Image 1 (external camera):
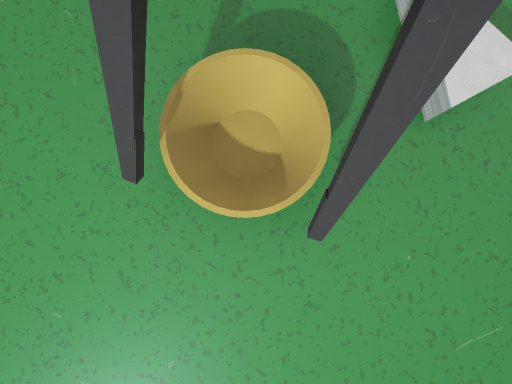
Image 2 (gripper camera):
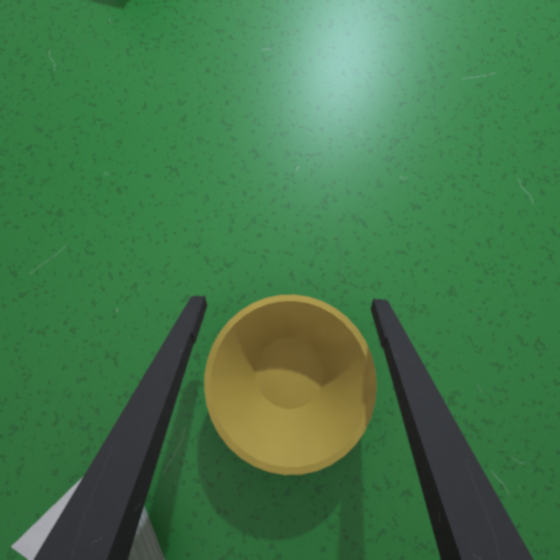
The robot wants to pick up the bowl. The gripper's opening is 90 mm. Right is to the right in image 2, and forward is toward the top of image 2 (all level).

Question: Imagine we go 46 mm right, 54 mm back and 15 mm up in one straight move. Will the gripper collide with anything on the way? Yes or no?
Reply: No
